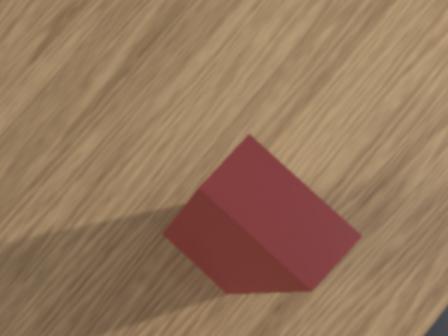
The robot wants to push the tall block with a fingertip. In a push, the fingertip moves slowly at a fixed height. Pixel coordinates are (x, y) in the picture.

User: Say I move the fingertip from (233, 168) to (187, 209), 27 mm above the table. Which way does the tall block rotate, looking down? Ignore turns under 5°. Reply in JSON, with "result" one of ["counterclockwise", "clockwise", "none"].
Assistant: {"result": "counterclockwise"}
